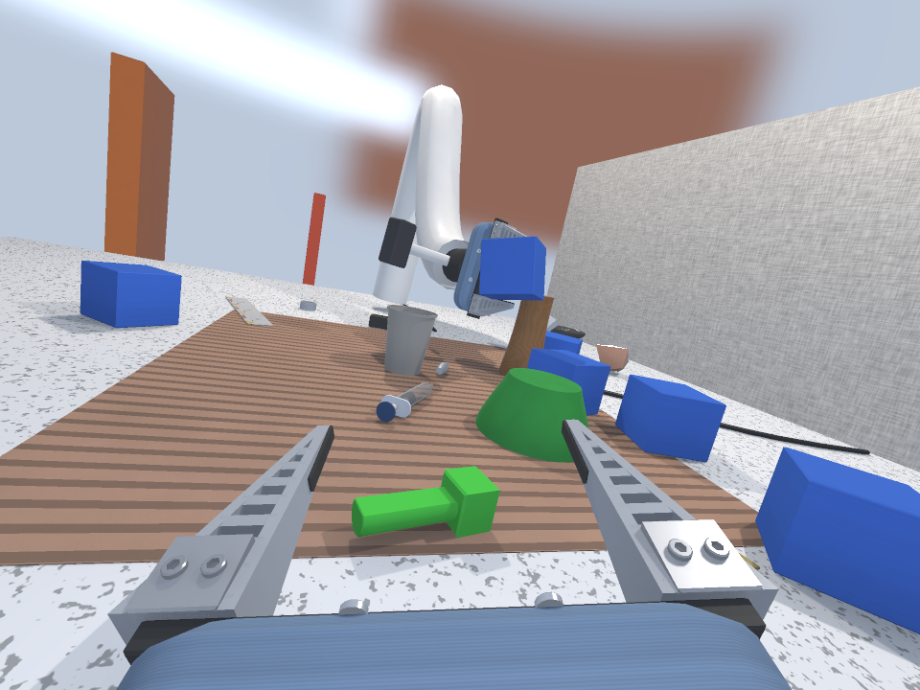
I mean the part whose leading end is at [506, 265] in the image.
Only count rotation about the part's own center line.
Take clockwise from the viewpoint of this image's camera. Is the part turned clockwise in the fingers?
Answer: No
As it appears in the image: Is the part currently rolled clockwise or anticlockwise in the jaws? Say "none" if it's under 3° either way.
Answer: Anticlockwise
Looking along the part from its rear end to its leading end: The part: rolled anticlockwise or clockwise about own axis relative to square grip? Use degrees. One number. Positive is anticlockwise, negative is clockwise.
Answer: -15
